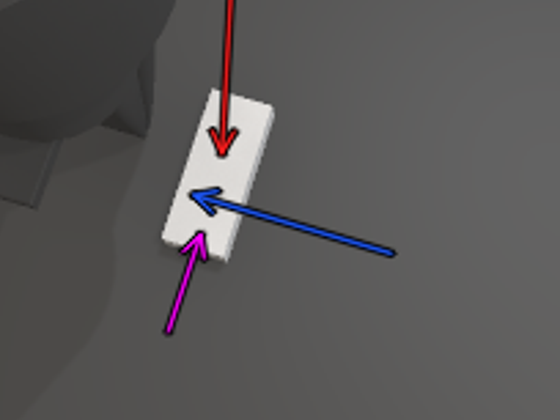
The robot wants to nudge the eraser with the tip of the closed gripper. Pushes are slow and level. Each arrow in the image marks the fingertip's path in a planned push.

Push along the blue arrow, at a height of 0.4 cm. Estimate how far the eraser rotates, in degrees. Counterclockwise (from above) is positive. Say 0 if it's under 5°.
-39
